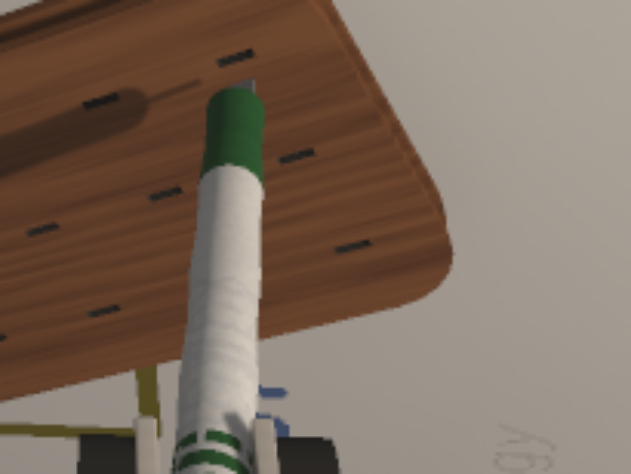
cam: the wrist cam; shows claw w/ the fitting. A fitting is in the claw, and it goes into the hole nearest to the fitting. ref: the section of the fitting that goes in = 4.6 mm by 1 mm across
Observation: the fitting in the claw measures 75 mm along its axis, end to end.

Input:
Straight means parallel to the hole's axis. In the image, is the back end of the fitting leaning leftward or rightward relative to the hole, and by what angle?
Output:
Leftward, 3°

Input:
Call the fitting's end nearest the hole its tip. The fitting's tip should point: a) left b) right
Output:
a

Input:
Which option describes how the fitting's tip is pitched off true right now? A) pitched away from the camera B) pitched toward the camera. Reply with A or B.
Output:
A

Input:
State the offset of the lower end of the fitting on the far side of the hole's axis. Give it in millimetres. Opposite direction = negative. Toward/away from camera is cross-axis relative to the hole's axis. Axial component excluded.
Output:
0.1

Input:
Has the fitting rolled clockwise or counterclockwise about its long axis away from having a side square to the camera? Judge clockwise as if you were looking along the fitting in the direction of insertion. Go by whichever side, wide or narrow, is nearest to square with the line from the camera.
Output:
counterclockwise

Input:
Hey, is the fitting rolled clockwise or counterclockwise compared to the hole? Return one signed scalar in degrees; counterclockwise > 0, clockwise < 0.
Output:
3

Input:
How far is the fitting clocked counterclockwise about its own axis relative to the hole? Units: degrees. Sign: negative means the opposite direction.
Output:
3
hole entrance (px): [235, 58]
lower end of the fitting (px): [237, 87]
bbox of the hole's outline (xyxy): [214, 48, 256, 68]
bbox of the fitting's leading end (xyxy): [218, 77, 256, 97]
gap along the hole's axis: 5.0 mm
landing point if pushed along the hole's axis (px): [235, 58]
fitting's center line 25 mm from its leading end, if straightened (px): [245, 251]
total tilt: 15°
